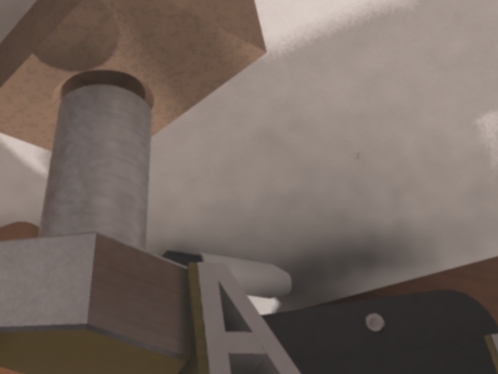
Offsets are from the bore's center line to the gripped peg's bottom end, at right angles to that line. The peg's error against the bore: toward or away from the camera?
Toward
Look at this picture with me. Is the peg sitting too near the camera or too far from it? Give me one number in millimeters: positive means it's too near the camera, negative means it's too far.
+7.3 mm
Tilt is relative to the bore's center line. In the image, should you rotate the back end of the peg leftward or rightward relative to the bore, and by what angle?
Rightward, 5°
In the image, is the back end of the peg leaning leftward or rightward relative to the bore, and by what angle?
Leftward, 5°
